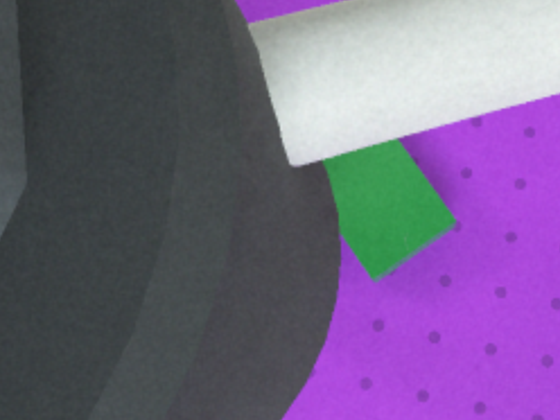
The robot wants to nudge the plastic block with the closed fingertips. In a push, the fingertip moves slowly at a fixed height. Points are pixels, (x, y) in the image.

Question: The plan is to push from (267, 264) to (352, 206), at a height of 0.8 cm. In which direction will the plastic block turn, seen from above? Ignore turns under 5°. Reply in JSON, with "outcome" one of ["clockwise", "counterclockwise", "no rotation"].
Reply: {"outcome": "no rotation"}
